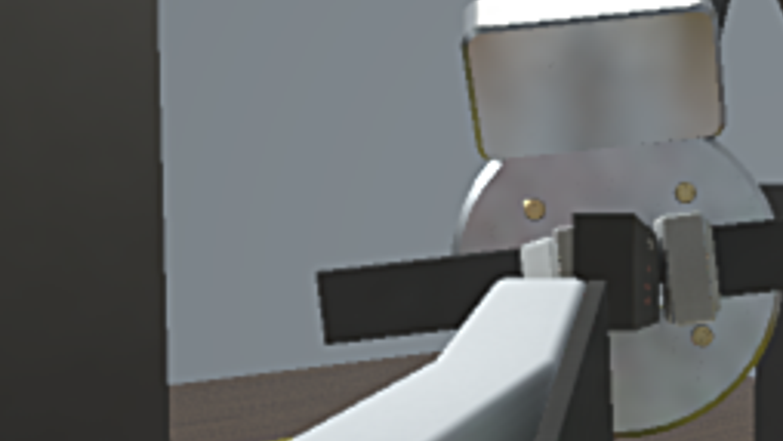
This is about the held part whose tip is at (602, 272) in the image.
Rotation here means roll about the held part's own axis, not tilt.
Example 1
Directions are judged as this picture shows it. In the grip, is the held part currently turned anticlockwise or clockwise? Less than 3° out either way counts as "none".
Clockwise

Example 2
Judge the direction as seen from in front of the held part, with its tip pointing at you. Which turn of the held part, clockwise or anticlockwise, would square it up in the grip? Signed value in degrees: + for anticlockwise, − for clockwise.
7

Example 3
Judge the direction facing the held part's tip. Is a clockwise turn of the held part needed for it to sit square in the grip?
No

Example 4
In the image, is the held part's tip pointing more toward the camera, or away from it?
Toward

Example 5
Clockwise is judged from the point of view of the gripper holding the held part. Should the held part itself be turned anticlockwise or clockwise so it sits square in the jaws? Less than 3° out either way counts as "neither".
Clockwise
